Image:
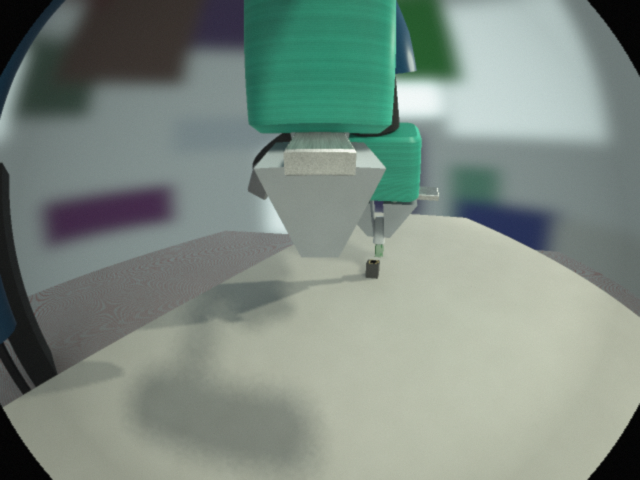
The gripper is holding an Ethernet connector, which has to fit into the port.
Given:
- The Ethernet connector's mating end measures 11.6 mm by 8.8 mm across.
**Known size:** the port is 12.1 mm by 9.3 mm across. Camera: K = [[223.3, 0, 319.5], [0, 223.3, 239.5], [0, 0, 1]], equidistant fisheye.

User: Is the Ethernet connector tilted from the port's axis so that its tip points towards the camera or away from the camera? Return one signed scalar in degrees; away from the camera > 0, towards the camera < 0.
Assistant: 0
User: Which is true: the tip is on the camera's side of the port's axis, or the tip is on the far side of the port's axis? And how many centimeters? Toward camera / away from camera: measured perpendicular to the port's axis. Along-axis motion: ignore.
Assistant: Hard to tell from this view: probably between 0.60 cm to the camera's side and 1.00 cm to the far side. I'd look again from closer, or from another side.
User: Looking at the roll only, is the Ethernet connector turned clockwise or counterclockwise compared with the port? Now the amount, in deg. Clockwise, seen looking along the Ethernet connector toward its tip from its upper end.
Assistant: Unclear from this view: probably between 19° clockwise and 28° counterclockwise. A closer look or another angle would help.
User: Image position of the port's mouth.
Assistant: x=373, y=261
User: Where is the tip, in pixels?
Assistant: x=378, y=255
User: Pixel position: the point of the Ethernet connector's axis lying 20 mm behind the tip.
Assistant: x=378, y=238
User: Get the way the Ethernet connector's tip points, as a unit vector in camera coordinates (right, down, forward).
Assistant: [0.01, 0.98, 0.22]
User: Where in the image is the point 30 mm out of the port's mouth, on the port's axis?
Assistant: x=374, y=236
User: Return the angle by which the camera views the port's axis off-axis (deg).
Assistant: 72
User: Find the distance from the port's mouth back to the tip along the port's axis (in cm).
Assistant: 0.75
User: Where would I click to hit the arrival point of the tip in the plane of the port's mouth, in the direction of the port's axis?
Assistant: x=377, y=262
